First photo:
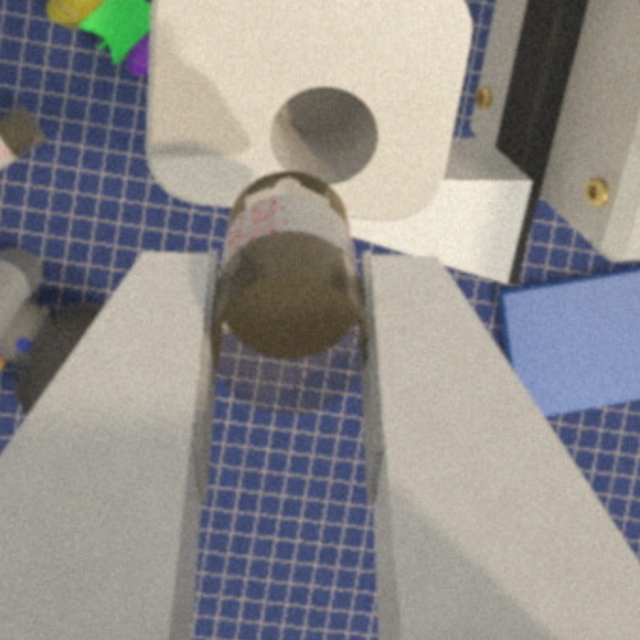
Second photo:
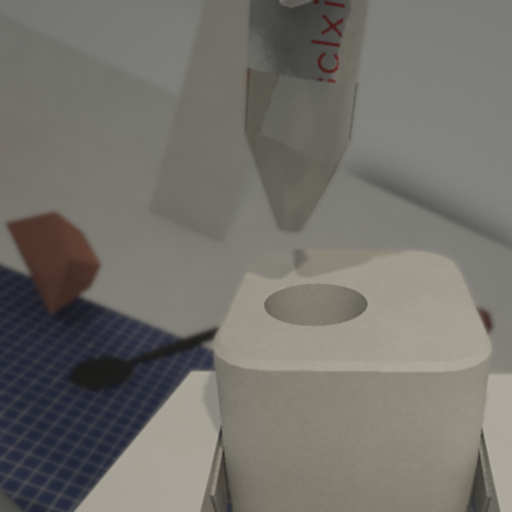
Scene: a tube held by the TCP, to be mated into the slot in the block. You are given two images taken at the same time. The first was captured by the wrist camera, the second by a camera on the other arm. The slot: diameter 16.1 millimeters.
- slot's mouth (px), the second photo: (316, 303)

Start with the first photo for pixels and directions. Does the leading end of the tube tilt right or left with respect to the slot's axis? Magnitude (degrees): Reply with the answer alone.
left, 1°

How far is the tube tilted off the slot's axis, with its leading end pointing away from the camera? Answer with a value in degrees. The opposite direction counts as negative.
7

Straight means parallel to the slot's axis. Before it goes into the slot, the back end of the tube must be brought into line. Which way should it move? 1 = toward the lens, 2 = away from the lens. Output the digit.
2
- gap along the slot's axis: 10.4 mm
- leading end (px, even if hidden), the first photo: (288, 190)
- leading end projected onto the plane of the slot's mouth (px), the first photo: (288, 159)
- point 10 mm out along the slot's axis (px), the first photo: (325, 166)
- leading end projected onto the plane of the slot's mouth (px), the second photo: (292, 290)
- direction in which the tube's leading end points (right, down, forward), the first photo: [-0.02, -0.36, 0.93]
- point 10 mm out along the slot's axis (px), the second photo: (314, 241)

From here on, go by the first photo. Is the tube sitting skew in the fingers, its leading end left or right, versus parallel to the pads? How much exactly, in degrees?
left, 1°
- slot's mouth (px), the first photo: (324, 137)
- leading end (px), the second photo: (290, 228)
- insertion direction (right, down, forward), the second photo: [-0.02, 0.89, 0.46]
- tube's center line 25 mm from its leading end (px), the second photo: (305, 52)

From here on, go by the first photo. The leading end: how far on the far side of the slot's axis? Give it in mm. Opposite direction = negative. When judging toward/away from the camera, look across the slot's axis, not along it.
3.5

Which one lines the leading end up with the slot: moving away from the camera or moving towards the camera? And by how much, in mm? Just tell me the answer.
towards, 3.5 mm
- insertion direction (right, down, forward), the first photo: [-0.01, -0.47, 0.88]

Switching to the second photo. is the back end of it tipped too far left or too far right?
right

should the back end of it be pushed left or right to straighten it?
left
